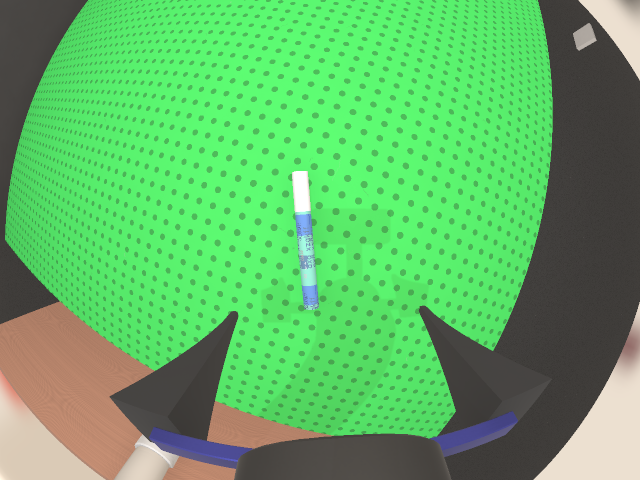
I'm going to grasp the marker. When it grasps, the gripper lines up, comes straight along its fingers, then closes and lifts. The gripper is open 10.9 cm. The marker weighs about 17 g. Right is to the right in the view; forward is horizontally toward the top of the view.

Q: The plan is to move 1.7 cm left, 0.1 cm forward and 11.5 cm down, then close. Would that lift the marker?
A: Yes.

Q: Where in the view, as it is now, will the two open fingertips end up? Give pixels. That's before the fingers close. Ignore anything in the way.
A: (256, 271) and (361, 269)
